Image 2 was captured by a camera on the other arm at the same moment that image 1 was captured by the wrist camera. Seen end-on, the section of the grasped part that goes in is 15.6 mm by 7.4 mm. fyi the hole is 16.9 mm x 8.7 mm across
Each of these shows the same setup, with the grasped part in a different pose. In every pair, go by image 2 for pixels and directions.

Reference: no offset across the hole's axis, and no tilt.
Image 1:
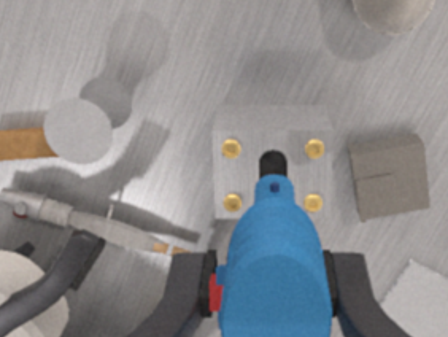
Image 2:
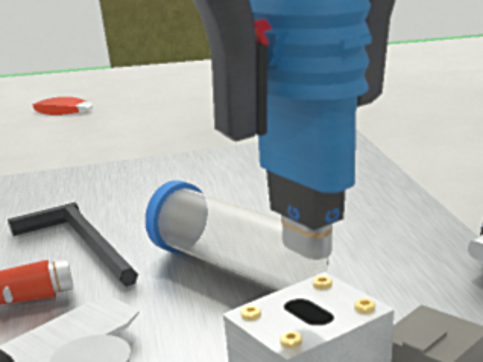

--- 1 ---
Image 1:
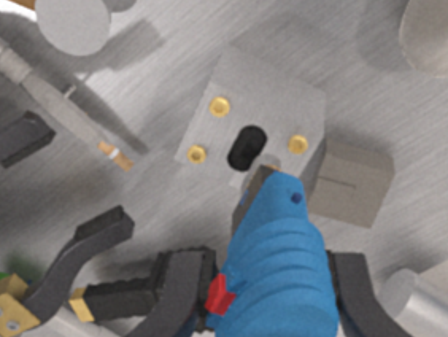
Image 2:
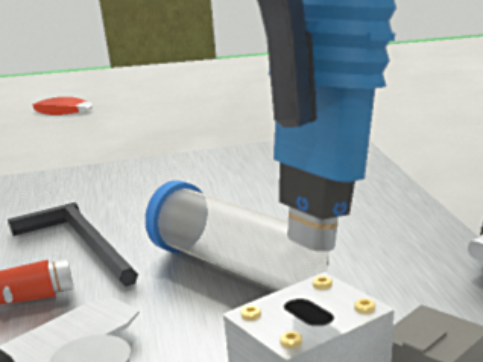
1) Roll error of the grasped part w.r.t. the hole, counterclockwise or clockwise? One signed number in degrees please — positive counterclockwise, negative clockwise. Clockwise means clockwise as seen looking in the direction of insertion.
0
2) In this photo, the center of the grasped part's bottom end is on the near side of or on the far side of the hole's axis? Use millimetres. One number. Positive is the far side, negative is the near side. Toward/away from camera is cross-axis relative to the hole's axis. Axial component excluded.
6.1
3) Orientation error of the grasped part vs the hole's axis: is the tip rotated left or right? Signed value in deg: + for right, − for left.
-6
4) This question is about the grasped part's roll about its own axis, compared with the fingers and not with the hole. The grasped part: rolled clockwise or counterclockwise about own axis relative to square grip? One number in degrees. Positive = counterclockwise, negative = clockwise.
-26
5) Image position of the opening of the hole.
(308,311)
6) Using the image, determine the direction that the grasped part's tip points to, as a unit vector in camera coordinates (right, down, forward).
[-0.04, 0.88, 0.47]
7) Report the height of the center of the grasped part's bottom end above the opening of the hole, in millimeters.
17.2 mm
